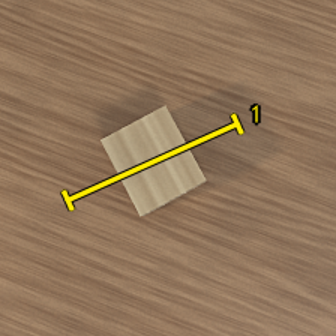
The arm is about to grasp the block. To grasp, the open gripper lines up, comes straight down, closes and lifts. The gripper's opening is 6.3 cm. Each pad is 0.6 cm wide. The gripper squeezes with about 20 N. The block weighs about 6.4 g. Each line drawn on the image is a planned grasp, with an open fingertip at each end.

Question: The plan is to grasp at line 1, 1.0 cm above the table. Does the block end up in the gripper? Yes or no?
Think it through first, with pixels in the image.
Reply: Open fingertips: [67, 200] and [237, 124]
Way in: clear.
The fingers overlap it by 0.6 cm from their tips.
Width at the pads: 2.4 cm
Once gripped, the pads press on it head-on.
Weight: about 6.4 g
Center of mass: [154, 161], 0.1 cm horizontally from the middle of where it's gripped
The pads can hold that.
Answer: Yes
